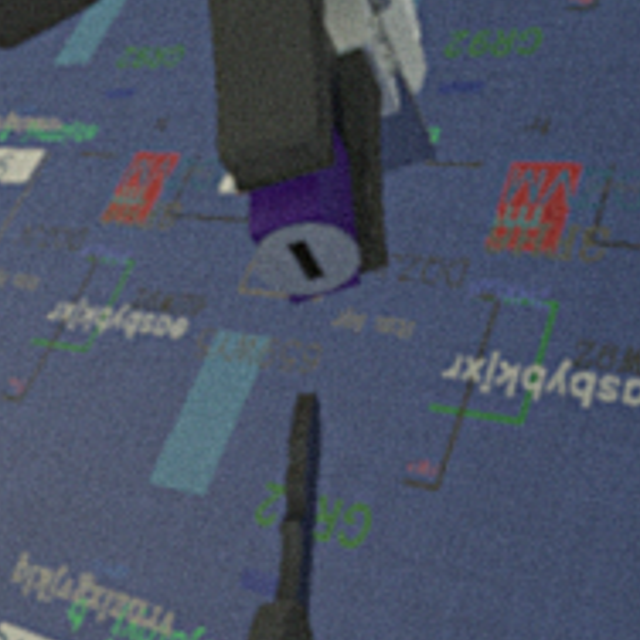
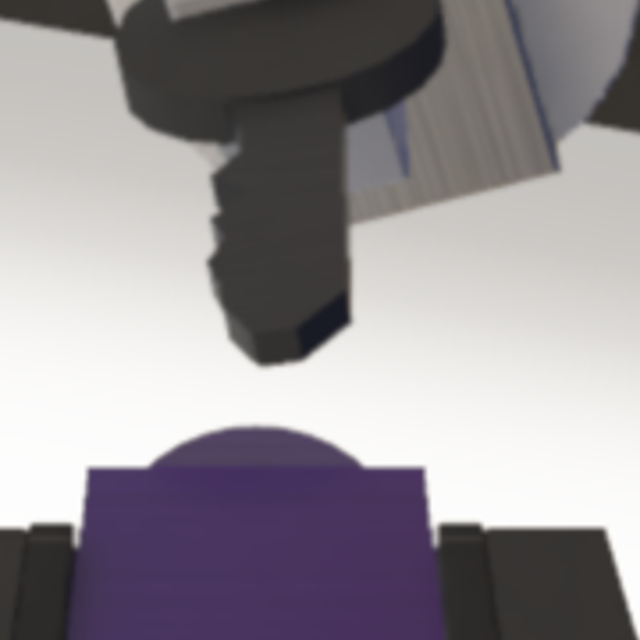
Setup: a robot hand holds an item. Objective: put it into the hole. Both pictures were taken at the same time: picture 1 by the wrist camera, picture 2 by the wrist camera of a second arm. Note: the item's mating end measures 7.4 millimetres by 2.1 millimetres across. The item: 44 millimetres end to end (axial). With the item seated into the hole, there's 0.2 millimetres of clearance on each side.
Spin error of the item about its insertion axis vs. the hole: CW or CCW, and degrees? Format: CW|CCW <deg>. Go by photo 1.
CW 10
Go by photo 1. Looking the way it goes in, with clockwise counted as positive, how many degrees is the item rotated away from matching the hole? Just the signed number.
+10
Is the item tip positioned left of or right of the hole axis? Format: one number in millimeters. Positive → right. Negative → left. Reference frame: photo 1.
-0.5
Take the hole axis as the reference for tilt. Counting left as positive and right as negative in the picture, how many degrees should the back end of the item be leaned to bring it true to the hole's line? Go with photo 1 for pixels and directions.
-7°
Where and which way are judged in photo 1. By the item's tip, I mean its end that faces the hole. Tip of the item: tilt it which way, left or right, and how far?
7° to the left
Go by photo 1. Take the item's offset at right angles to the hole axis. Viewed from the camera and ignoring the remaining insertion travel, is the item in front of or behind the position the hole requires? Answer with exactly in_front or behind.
behind
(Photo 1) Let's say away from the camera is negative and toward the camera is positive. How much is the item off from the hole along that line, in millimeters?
-1.3 mm
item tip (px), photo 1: [308, 397]
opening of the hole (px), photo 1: [306, 260]
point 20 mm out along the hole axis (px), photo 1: [313, 392]
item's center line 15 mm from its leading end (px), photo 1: [298, 522]
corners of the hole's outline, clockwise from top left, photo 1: [285, 244], [304, 238], [326, 276], [308, 281]
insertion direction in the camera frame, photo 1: [-0.12, -0.65, 0.75]
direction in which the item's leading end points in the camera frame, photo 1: [0.00, -0.69, 0.73]
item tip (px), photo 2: [277, 348]
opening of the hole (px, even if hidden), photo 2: [256, 561]
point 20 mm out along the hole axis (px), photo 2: [256, 363]
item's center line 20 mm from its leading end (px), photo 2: [279, 152]
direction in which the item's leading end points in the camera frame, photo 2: [-0.01, 0.47, -0.88]
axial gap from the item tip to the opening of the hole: 19.8 mm
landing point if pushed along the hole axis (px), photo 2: [280, 542]
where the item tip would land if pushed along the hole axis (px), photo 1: [302, 267]
